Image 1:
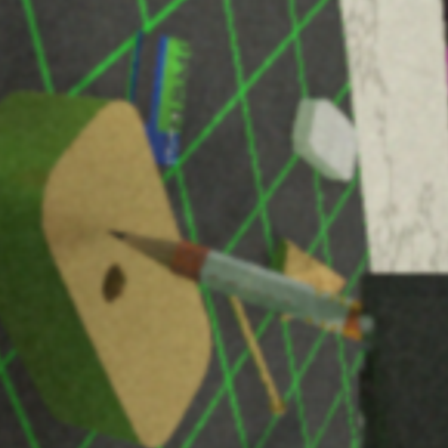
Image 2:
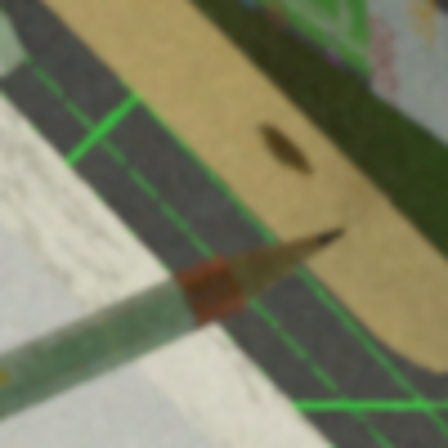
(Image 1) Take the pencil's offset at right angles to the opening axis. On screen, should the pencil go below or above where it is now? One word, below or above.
below
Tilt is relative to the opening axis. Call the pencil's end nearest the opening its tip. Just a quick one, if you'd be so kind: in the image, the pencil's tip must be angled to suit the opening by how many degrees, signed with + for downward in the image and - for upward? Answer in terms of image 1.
+9°
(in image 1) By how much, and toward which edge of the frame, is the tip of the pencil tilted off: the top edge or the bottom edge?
9° toward the top edge
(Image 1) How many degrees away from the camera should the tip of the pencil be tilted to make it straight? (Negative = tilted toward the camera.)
18°
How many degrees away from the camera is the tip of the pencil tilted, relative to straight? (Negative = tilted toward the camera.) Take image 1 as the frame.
-18°
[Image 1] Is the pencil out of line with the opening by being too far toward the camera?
Yes
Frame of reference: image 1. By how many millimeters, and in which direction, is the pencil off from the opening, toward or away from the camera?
6.4 mm toward the camera
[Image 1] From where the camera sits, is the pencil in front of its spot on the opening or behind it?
in front
